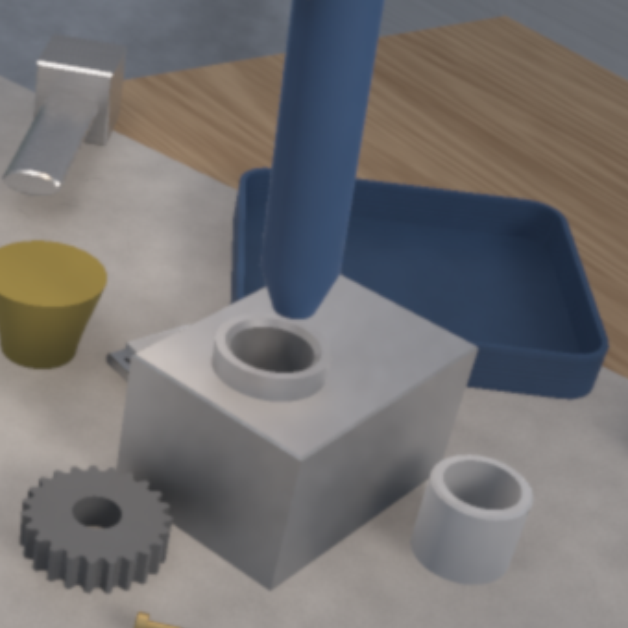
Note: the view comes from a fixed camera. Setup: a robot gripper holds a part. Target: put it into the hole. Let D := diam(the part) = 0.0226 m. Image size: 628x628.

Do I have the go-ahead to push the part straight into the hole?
No. Tilt the part's back end 3.6° right, pivoting on its leading end. Shift the part 4 mm left and 3 mm to the near side. Then push it straight in.
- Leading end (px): [294, 308]
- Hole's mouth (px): [273, 345]
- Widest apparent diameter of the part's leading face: 44 px
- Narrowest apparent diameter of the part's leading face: 23 px
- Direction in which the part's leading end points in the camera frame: [-0.02, 0.77, 0.64]
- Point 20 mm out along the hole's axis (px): [285, 286]
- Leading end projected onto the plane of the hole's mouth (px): [287, 342]
